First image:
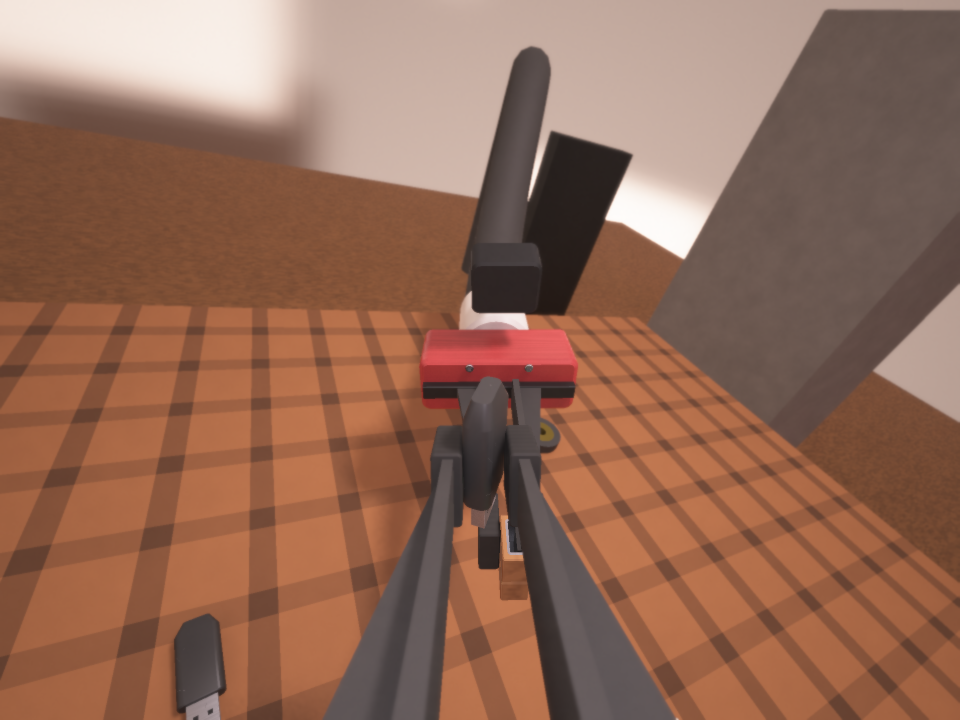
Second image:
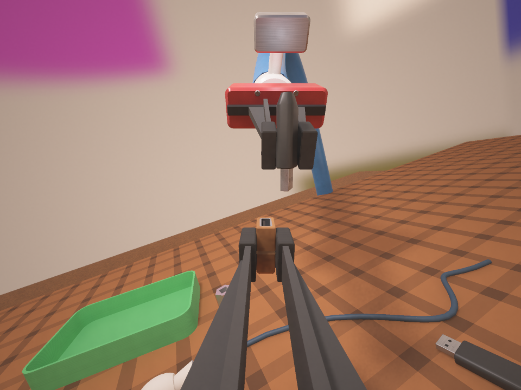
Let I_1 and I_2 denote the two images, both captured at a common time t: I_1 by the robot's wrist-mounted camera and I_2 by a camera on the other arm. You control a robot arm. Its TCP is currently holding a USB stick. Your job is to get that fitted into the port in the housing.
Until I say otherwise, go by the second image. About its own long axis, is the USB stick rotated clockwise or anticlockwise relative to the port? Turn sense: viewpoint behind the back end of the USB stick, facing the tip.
clockwise

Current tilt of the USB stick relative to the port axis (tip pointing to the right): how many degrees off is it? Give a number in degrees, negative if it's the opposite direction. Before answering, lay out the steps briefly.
Tip at [286, 189]
30 mm back along its center line: [287, 132]
If it were straight, that would be at [288, 132]
The difference has a component of 0.5 px to the left
At about 1.93 px/mm, that's 0.5 / 1.93 = 0.3 mm
Its back end leans asin(0.3 / 30) = 1° that way, so its tip points to the right
=> 1

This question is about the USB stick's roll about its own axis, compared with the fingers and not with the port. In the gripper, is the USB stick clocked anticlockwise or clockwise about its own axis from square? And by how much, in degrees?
19° clockwise

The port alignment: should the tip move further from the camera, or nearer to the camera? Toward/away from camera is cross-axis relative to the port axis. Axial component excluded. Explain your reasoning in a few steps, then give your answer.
The second image: tip at [286, 189], port at [265, 222]
The first image: tip at [483, 511], port at [515, 536]
Let g be the gap along the axis, d the offset away from the second image's camera, and s the offset to the right in the second image
s ≈ 11.2 mm
In the second image it looks 17.9 mm out along the axis: 0.95 g + 0.32 d - 0.02 s = 17.9
In the first image it looks 6.0 mm out along the axis: 0.56 g - 0.82 d - 0.07 s = 6.0
Solving: g = 17.8 mm, d = 3.9 mm
=> nearer
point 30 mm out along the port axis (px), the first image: [520, 477]
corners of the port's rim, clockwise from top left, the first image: [507, 520], [520, 520], [524, 552], [510, 552]
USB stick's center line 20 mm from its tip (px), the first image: [484, 467]
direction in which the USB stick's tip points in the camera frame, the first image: [-0.01, 0.84, 0.54]
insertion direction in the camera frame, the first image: [-0.01, 0.84, 0.54]
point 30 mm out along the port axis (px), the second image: [265, 167]
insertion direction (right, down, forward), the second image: [0.00, 0.98, 0.20]
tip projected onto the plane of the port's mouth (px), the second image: [285, 220]
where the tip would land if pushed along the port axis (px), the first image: [483, 544]

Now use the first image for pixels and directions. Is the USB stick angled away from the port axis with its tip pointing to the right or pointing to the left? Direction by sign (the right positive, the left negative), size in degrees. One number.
0

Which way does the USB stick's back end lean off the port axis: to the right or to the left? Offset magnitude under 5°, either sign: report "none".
none

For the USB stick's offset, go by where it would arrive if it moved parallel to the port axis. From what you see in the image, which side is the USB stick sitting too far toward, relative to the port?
The left

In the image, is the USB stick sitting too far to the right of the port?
No
